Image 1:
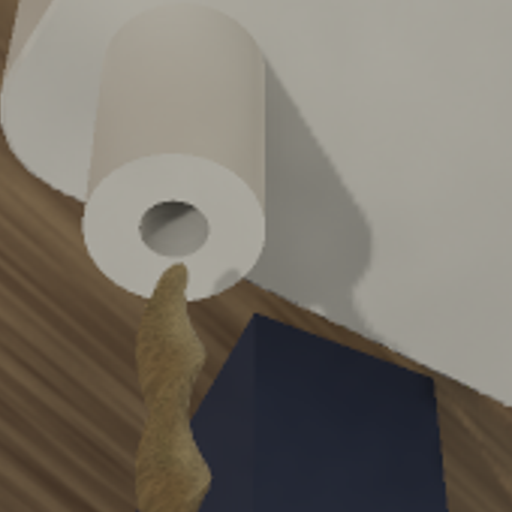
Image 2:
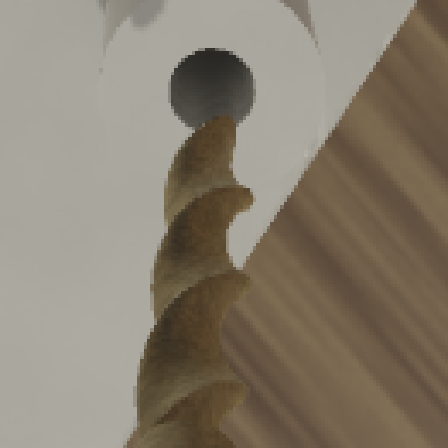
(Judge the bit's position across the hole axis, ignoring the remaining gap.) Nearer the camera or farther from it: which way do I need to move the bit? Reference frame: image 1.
Farther from it.

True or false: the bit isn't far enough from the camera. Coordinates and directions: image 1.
True

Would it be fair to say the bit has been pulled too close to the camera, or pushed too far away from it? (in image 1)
pulled

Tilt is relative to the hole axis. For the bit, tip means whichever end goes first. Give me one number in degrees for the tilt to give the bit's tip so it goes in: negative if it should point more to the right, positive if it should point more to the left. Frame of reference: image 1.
-3°

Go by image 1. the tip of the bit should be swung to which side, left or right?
right
